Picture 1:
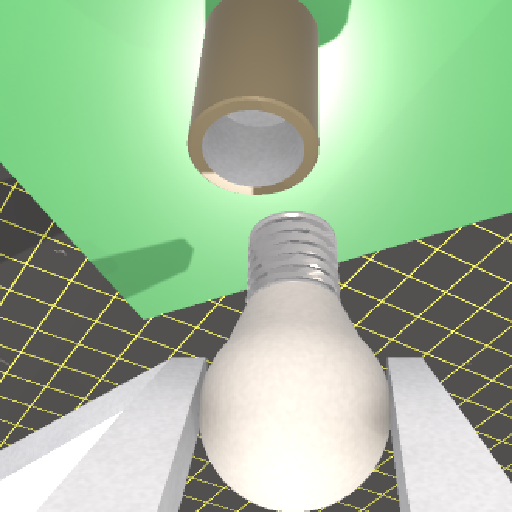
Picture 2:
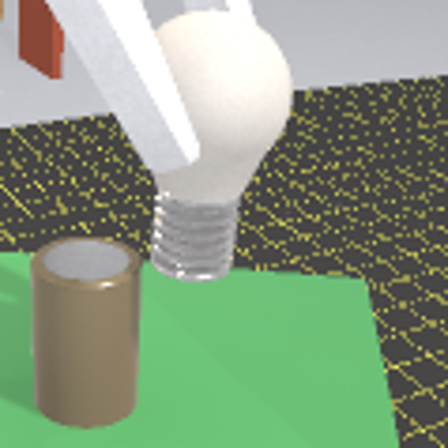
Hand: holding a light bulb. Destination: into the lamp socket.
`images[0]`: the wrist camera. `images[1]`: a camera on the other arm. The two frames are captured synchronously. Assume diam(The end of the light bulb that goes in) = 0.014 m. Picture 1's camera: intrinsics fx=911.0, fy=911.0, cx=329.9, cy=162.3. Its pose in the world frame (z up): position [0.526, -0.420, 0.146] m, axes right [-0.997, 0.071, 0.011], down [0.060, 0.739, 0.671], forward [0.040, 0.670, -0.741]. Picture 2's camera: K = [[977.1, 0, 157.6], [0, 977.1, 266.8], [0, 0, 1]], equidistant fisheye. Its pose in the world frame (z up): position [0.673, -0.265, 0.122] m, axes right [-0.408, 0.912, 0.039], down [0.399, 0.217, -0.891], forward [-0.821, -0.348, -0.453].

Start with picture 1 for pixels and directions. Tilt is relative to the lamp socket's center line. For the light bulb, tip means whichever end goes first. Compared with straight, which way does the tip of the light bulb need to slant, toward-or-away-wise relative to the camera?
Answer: Away from the camera
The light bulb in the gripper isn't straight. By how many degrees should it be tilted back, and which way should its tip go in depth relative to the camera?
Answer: 2°, tip away from the camera
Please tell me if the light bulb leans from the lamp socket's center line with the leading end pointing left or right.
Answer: left
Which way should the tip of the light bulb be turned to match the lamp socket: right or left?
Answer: Right
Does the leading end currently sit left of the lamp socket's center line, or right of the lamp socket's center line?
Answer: right
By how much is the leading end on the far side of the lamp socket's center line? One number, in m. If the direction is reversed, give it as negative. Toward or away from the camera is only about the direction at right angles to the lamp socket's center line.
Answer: 0.0166
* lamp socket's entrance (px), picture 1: [253, 149]
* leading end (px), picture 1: [292, 238]
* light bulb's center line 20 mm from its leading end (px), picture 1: [294, 346]
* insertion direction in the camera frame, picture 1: [-0.01, -0.67, 0.74]
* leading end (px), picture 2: [190, 264]
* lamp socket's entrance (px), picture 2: [86, 259]
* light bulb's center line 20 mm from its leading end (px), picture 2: [203, 151]
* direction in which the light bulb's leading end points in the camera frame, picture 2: [-0.09, 0.89, 0.44]
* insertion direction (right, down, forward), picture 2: [-0.04, 0.89, 0.45]
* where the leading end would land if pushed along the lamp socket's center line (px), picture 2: [189, 272]
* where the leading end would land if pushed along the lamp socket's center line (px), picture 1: [292, 231]
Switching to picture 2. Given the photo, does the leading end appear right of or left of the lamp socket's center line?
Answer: right
